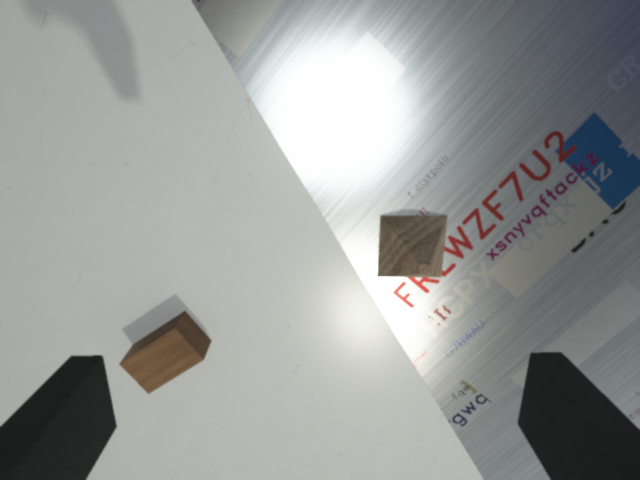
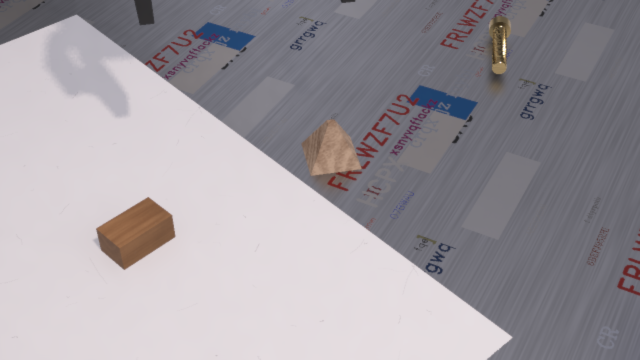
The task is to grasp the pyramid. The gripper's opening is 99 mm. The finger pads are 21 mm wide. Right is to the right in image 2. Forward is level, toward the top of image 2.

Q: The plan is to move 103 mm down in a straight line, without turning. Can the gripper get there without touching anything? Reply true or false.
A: false
